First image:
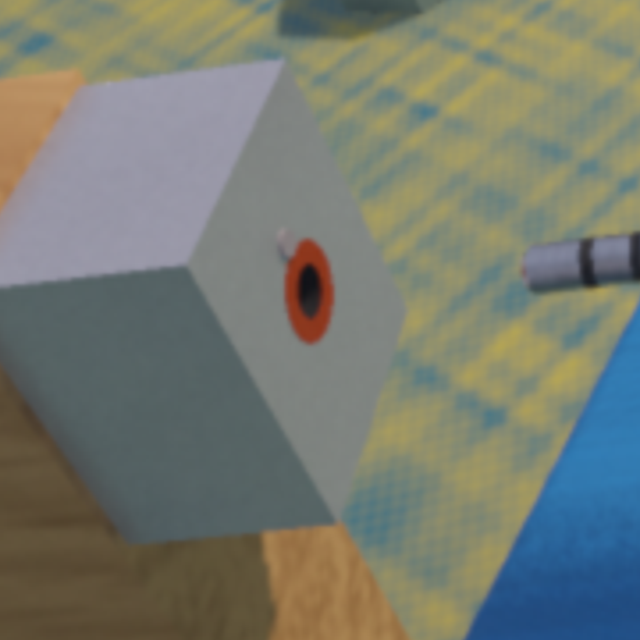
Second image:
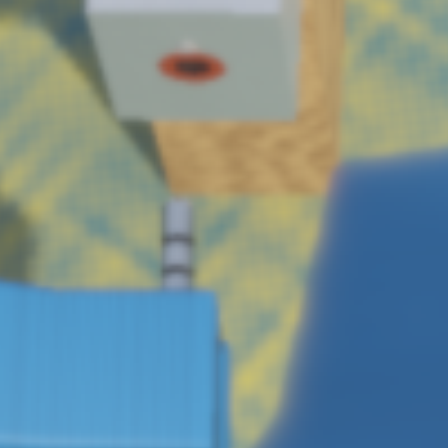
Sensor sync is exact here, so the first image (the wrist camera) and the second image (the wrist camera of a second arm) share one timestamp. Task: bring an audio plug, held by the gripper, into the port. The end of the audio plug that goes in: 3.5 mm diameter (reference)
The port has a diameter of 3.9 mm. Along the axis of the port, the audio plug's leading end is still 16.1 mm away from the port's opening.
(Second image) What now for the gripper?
Tilt the audio plug's tail end 2.2° left, pivoting on its leading end. Then slide it straight in.
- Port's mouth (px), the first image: (309, 291)
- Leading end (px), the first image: (526, 271)
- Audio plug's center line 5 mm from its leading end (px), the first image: (596, 262)
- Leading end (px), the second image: (178, 203)
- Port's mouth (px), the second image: (192, 67)
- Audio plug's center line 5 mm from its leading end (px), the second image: (178, 247)
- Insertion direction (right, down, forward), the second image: [-0.01, -0.90, 0.43]
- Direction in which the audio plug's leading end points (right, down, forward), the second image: [-0.05, -0.91, 0.41]
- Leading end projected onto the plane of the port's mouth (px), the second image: (187, 67)
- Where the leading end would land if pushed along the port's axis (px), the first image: (307, 296)
